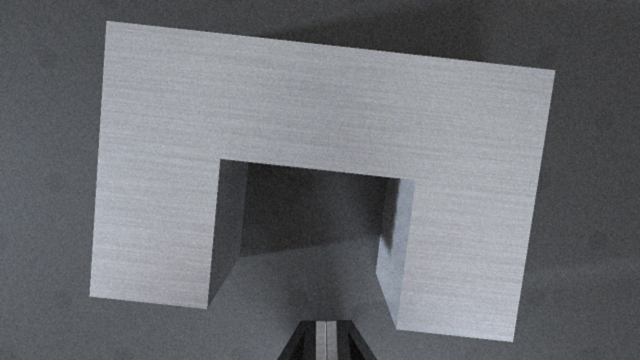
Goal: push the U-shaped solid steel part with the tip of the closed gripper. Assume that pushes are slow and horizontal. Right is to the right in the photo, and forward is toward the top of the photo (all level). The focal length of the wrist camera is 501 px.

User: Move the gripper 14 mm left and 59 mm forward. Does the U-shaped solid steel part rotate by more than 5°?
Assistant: Yes.

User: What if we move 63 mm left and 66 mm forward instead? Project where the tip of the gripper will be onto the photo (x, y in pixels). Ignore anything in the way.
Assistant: (47, 61)
